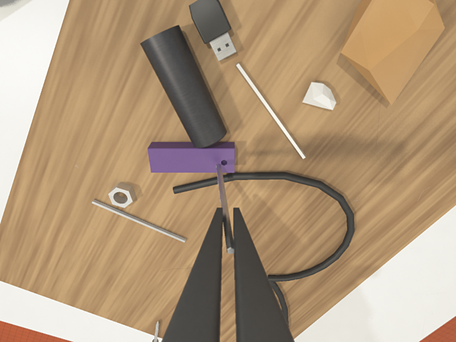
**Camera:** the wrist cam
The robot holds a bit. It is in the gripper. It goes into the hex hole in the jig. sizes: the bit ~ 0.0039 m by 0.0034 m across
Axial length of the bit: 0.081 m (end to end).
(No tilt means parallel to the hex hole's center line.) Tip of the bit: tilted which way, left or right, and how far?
5.4° to the left
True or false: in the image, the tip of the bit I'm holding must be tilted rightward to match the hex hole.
True
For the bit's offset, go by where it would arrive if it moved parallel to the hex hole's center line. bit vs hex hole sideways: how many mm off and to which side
3.7 mm, left
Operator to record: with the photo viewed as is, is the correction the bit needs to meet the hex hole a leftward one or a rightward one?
Rightward
